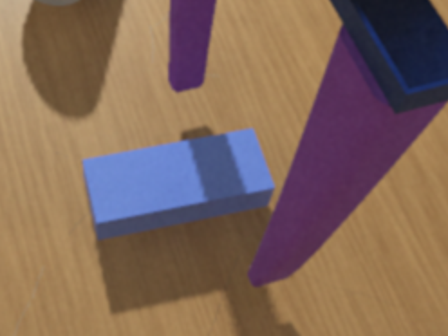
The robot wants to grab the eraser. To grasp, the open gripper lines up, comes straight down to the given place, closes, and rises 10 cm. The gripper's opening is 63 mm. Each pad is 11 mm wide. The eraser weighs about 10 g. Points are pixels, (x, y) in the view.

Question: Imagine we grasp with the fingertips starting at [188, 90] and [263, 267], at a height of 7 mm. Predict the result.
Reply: It's held firmly, and lifts cleanly.
